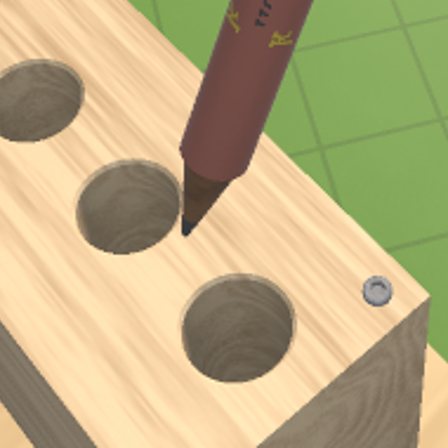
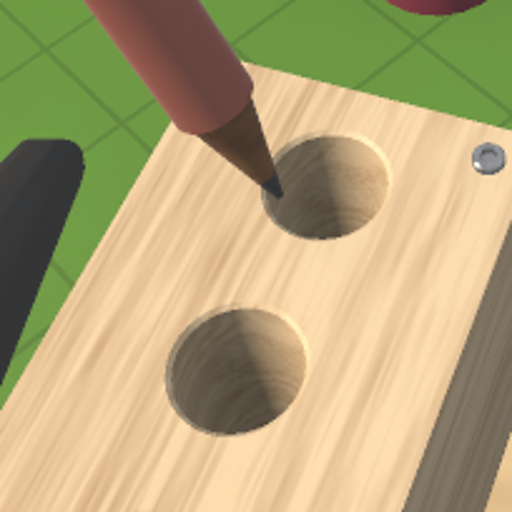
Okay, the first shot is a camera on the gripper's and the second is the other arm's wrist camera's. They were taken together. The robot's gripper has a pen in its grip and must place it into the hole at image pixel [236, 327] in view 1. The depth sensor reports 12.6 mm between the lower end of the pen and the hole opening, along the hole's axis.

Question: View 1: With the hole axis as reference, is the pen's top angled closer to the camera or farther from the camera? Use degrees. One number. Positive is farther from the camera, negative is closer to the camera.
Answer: 8
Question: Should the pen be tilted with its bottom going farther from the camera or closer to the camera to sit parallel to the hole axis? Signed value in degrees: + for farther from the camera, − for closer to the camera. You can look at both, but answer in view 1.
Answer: 8
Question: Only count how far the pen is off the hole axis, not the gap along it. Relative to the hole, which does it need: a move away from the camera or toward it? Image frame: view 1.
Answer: toward
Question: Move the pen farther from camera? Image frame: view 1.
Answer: No
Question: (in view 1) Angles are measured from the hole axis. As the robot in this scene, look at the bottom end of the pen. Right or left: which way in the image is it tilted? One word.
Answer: left
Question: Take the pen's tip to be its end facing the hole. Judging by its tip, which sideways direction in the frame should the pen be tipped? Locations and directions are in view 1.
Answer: Right
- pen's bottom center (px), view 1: x=185, y=234
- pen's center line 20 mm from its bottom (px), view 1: x=222, y=133
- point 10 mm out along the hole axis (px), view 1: x=232, y=292
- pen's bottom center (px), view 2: x=279, y=195
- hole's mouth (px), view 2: x=326, y=183
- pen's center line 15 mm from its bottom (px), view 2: x=219, y=109
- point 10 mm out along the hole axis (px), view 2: x=316, y=139
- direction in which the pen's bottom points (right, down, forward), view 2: [0.36, 0.71, 0.61]
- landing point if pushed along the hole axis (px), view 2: x=295, y=249
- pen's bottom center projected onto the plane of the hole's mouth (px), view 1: x=192, y=279
